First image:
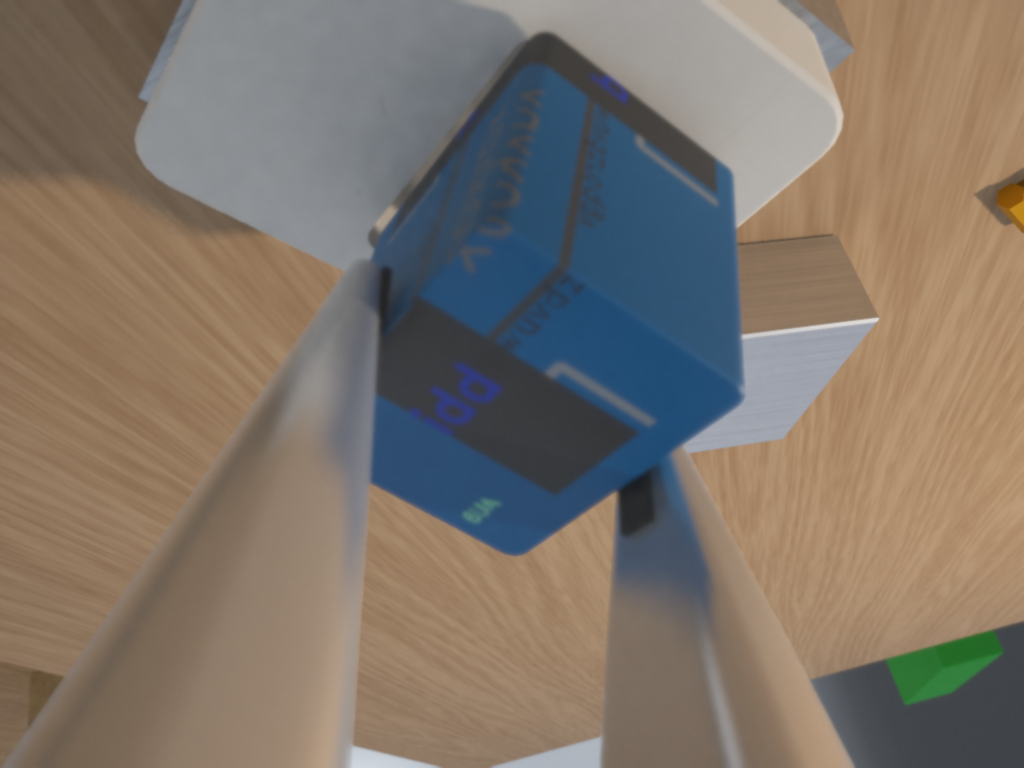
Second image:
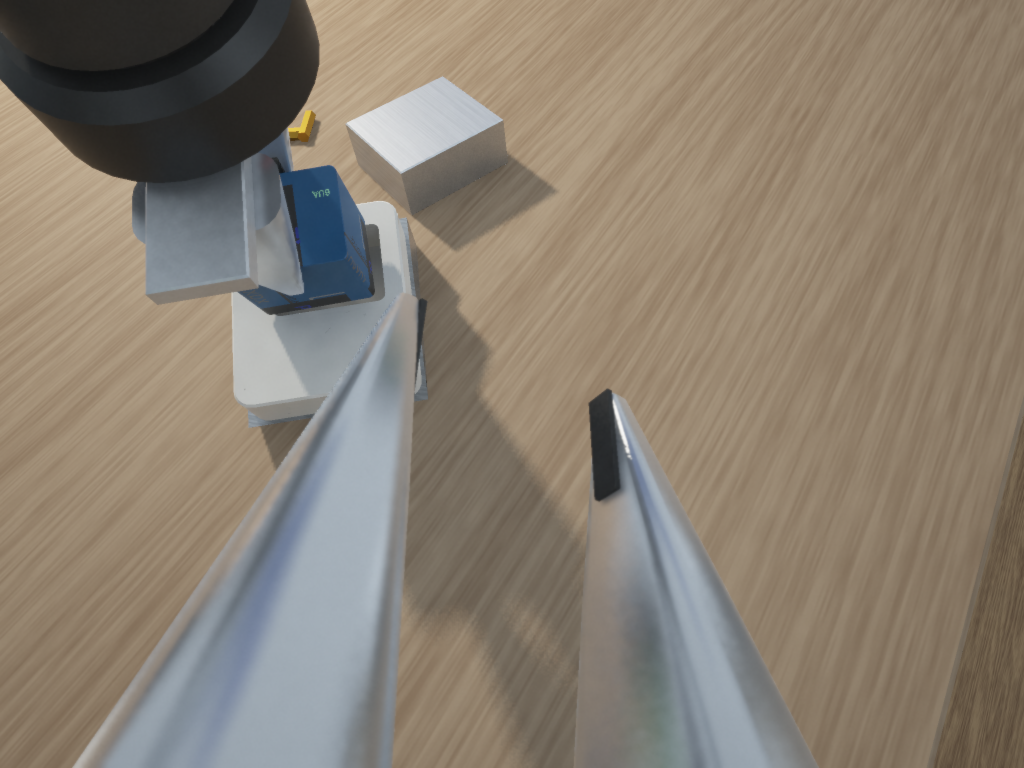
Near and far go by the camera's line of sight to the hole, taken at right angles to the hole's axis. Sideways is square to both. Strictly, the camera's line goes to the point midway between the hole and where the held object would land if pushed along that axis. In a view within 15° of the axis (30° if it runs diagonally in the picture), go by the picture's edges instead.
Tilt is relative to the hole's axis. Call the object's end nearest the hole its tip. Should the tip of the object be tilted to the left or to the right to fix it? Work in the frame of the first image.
The tip should be tilted to the left.

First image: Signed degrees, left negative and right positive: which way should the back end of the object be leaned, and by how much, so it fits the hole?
+7°

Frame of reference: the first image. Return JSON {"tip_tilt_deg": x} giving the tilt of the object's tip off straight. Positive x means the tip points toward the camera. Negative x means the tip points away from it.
{"tip_tilt_deg": -6}

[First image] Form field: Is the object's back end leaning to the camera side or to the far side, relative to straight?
The back end leans 6° to the camera side.

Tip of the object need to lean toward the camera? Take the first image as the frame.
Yes

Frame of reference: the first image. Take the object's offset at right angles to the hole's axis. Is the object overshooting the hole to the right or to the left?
right

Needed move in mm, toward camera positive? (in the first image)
-2.6 mm

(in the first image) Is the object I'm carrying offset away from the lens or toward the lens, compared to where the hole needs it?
It's offset toward the lens.

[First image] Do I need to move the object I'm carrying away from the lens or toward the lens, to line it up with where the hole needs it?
I need to move it away from the lens.
